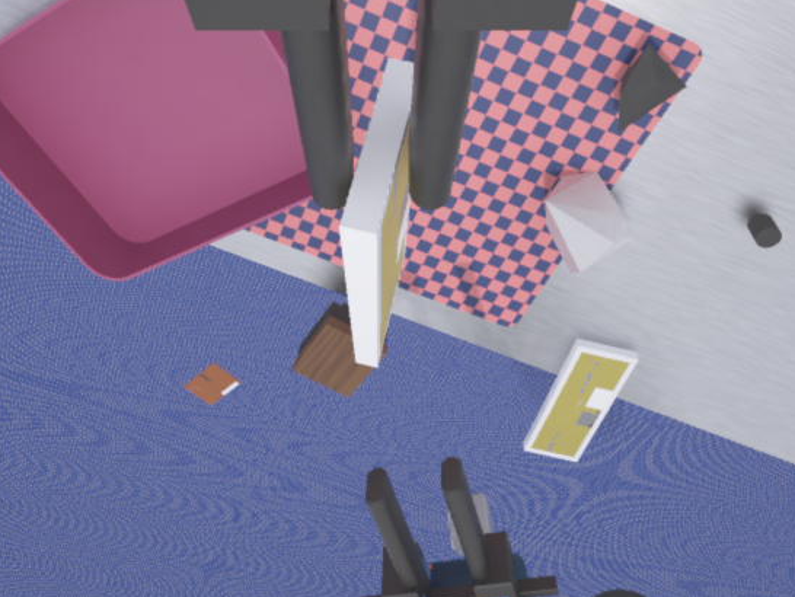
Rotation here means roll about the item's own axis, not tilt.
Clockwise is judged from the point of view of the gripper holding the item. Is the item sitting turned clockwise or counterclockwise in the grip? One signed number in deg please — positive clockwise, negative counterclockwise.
+14
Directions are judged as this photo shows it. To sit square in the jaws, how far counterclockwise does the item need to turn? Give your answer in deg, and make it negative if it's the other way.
+14
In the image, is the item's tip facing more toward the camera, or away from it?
Away
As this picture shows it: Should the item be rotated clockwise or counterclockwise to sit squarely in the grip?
Counterclockwise
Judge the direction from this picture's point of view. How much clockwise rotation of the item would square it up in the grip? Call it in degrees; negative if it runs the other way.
-14
